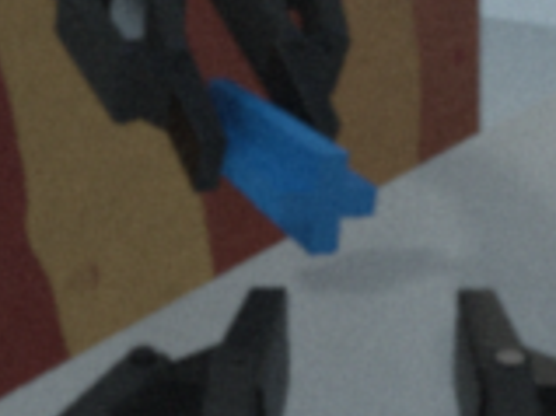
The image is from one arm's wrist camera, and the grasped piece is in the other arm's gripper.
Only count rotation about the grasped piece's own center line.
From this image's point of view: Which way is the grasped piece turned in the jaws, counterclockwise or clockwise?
clockwise

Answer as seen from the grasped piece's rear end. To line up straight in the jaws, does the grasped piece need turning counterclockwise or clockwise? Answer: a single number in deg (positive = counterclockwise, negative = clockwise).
-7
